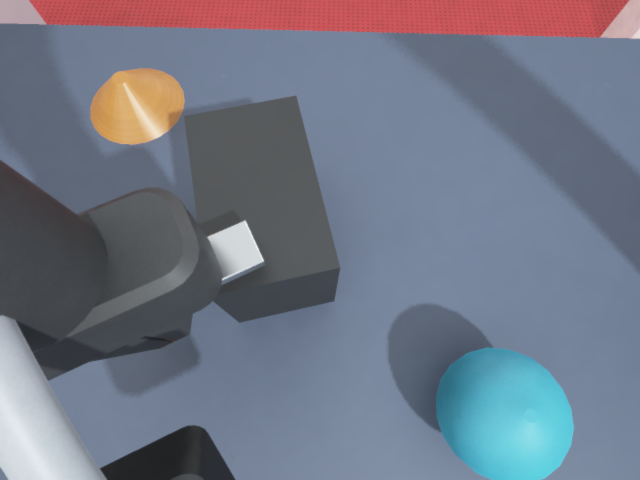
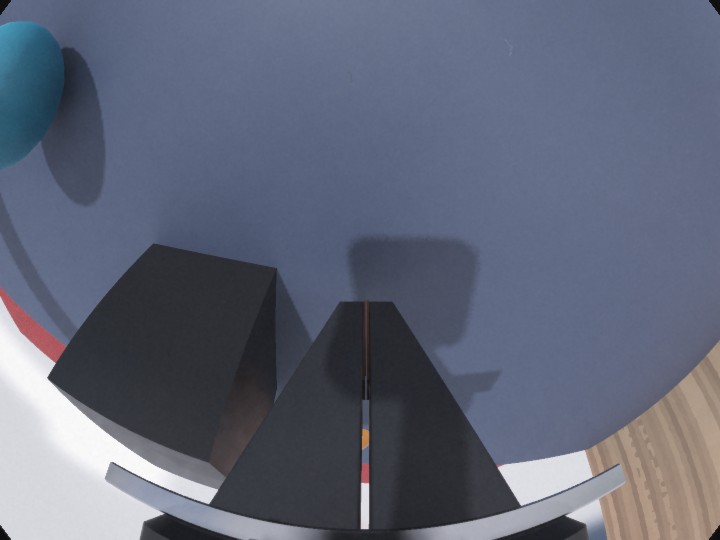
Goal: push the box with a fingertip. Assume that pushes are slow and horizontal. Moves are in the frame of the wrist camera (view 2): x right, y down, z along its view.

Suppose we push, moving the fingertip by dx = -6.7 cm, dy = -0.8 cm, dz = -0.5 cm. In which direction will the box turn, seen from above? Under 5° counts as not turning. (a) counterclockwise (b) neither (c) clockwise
a
